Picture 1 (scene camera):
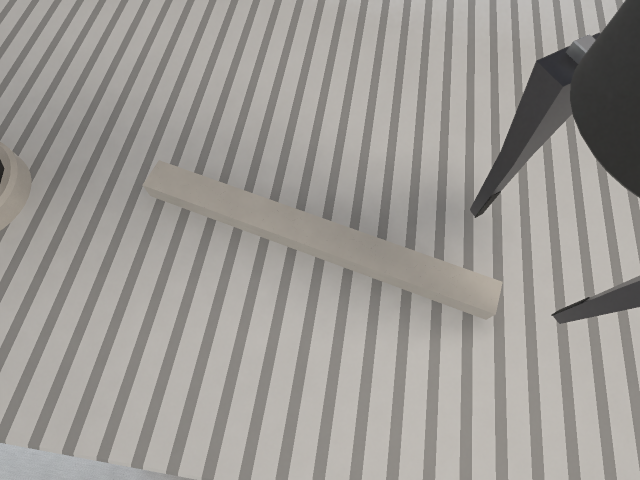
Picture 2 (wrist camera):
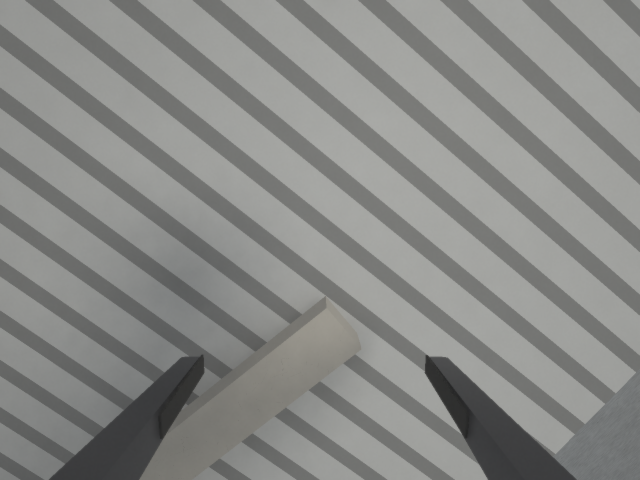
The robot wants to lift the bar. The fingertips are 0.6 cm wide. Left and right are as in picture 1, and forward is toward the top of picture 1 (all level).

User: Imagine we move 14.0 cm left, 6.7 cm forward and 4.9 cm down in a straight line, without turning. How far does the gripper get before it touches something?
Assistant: About 12.0 cm
